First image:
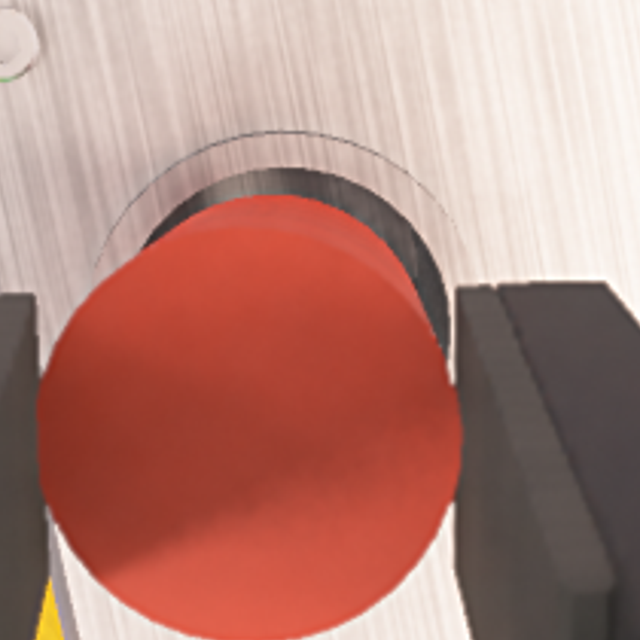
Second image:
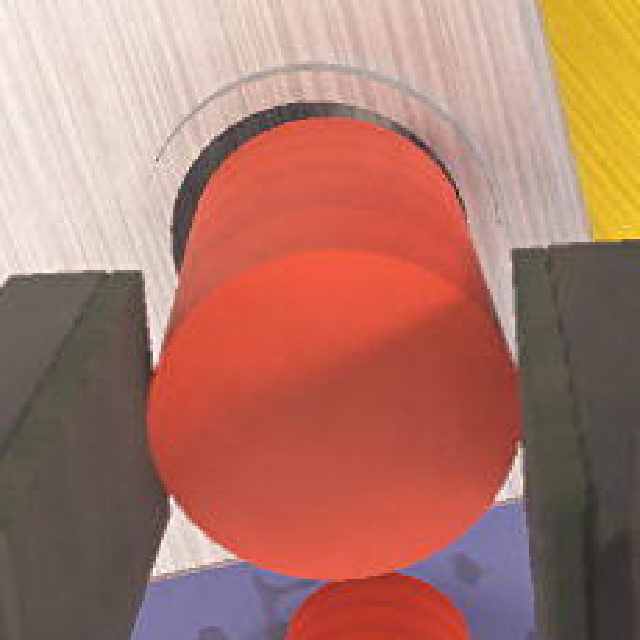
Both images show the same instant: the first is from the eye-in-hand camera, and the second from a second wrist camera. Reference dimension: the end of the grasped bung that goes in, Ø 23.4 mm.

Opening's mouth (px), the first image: (284, 333)
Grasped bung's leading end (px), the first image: (272, 346)
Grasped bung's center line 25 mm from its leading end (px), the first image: (251, 422)
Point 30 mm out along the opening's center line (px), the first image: (295, 423)
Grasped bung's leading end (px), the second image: (330, 247)
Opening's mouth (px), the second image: (320, 243)
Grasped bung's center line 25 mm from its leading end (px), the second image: (336, 390)
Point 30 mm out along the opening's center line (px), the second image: (296, 416)
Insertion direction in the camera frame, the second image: [-0.04, -0.43, 0.90]
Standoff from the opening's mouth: 2.4 mm
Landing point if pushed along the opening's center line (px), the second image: (331, 236)
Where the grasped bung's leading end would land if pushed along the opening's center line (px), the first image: (272, 340)

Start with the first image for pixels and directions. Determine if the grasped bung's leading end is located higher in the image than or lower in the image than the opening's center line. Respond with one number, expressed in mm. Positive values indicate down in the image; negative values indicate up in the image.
0.6

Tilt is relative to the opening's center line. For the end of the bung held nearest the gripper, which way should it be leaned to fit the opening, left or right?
right

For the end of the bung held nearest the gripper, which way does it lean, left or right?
left

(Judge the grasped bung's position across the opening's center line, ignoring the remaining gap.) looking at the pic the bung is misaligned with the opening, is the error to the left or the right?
to the left

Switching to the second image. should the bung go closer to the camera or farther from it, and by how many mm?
farther from the camera, 0.7 mm
